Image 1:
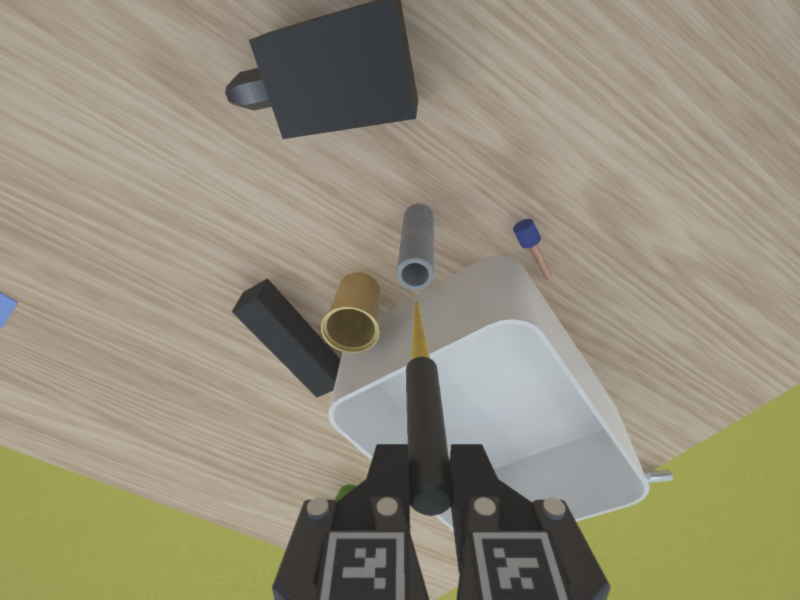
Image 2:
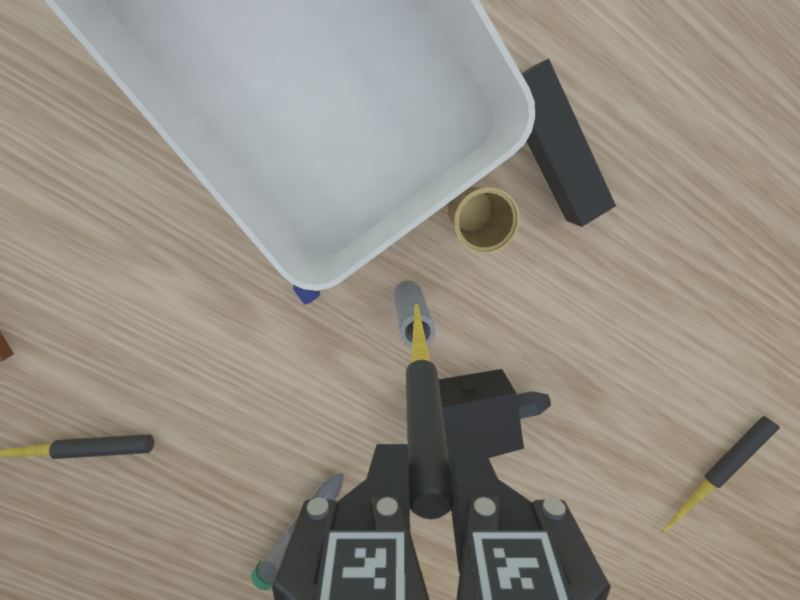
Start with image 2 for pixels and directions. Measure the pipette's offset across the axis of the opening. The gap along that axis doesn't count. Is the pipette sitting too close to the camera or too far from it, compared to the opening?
Too close
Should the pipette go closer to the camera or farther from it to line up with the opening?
Farther
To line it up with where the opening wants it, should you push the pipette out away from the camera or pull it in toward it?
Push out
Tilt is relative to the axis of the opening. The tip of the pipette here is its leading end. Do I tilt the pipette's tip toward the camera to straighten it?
No.
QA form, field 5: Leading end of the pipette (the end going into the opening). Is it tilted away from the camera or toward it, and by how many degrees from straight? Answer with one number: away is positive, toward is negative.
-7°
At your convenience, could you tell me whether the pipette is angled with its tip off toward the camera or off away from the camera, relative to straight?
Toward
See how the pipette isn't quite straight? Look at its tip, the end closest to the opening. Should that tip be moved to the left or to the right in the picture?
Left
